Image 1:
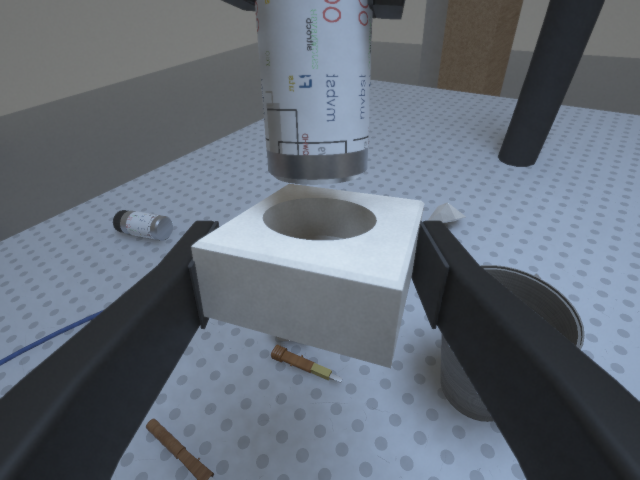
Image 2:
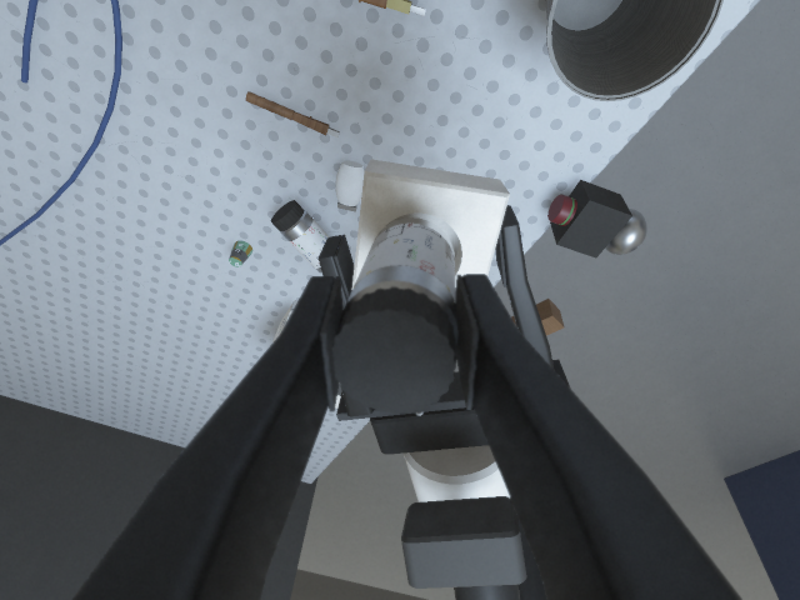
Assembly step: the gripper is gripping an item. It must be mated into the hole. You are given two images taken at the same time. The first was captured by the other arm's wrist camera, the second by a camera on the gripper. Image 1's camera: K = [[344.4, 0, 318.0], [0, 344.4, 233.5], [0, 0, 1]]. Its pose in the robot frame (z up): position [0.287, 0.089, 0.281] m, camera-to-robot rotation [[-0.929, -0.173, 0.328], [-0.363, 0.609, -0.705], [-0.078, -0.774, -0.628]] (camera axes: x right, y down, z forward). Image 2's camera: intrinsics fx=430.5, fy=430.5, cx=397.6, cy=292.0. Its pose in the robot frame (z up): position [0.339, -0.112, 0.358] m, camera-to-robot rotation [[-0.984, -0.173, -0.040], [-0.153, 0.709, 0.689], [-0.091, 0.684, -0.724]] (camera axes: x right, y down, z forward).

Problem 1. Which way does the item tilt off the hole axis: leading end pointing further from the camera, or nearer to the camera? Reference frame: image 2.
Further
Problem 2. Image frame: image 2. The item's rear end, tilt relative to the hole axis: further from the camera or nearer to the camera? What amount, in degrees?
1.6 degrees nearer
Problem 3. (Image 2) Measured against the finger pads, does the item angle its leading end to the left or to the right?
Right
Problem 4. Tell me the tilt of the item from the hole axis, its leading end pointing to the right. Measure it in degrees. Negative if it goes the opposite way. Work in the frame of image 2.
3.0
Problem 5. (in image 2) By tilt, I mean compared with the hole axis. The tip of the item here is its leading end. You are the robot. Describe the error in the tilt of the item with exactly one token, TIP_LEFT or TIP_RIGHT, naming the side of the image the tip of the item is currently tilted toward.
TIP_RIGHT
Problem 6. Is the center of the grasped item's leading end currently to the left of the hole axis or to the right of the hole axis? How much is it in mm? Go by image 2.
2.1 mm left
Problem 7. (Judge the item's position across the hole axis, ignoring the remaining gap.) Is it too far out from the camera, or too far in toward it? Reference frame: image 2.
Too far in toward the camera, 5.4 mm.
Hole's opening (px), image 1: (319, 216)
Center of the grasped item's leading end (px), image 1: (317, 174)
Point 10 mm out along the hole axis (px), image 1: (320, 187)
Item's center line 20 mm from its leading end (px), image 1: (316, 111)
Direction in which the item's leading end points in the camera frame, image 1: [0.02, 0.92, 0.38]
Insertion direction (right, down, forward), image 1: [-0.02, 0.91, 0.42]
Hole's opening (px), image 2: (417, 256)
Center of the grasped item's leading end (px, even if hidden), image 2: (412, 256)
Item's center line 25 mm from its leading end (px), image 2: (407, 283)
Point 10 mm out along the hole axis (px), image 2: (417, 265)
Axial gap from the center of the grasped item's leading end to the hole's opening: 13.0 mm
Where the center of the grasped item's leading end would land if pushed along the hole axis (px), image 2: (413, 244)
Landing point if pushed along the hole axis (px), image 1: (317, 210)
